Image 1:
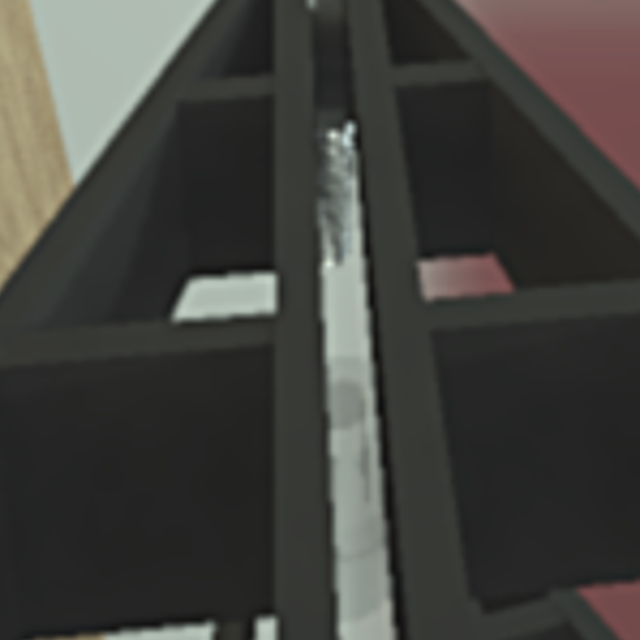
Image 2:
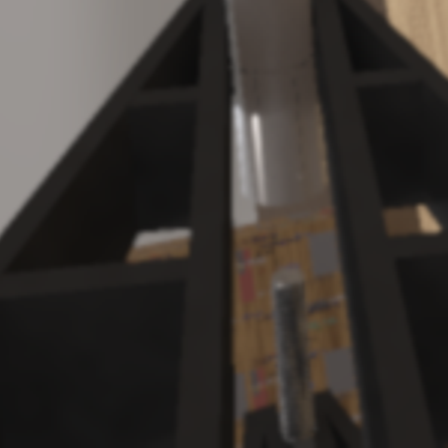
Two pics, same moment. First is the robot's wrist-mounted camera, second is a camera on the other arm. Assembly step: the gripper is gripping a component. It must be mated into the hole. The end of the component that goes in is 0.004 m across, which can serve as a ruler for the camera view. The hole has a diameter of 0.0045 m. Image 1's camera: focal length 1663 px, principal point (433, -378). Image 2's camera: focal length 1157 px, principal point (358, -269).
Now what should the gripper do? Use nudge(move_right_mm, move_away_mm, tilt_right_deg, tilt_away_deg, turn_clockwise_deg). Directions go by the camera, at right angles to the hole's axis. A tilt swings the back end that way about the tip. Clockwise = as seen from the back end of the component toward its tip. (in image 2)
nudge(0.6, -5.1, 1, 0, 0)

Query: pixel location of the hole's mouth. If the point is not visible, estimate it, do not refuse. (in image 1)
(339, 403)

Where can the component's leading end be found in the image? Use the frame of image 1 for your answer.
(329, 249)

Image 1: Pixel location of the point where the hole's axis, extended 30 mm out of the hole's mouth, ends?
(332, 155)

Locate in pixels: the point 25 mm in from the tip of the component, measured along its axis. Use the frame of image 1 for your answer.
(328, 27)

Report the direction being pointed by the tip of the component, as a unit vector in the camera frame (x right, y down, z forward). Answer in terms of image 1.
[-0.03, 0.87, 0.49]

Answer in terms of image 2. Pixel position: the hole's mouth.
(284, 185)

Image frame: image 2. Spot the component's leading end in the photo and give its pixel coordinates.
(287, 276)

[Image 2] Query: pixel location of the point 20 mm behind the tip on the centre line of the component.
(298, 439)

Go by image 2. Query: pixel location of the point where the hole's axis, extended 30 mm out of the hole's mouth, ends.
(307, 440)

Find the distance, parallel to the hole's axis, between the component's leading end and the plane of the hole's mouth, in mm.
13 mm

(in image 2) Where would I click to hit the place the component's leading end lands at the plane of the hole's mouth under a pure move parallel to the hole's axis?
(277, 166)

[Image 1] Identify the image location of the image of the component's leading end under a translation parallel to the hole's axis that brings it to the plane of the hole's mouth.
(332, 352)

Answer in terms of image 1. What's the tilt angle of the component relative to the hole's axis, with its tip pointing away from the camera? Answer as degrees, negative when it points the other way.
-0.1

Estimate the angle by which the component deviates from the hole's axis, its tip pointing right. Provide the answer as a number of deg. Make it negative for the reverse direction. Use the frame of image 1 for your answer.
-1.2
